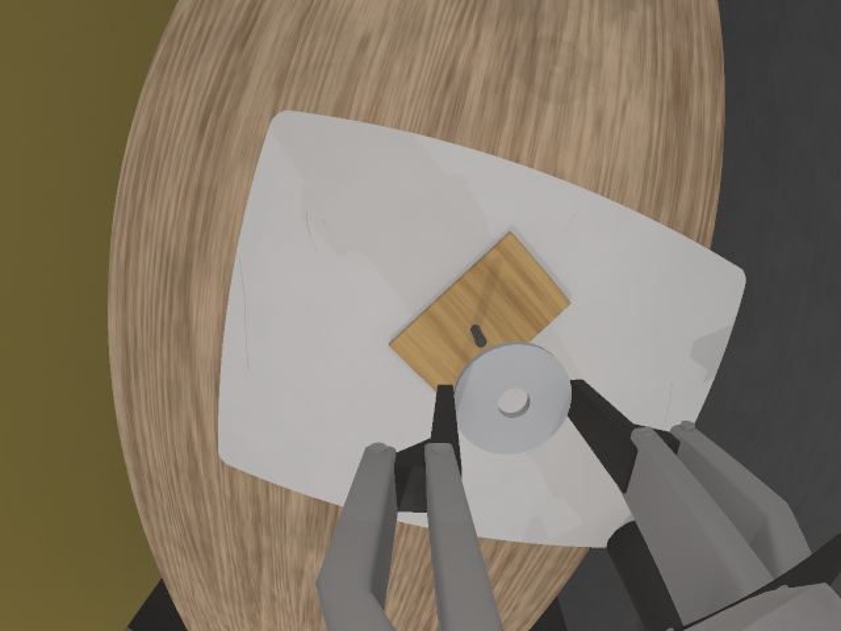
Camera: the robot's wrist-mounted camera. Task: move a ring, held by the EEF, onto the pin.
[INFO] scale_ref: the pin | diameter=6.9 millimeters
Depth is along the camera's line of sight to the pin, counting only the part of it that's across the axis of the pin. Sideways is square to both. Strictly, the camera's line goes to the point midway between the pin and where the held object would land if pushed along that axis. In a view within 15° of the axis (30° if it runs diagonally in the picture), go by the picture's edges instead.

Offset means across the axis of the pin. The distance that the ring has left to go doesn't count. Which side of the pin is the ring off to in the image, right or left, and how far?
Right, 2.0 mm
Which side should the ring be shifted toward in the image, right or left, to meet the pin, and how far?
Left, 2.0 mm
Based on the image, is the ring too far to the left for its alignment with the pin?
No
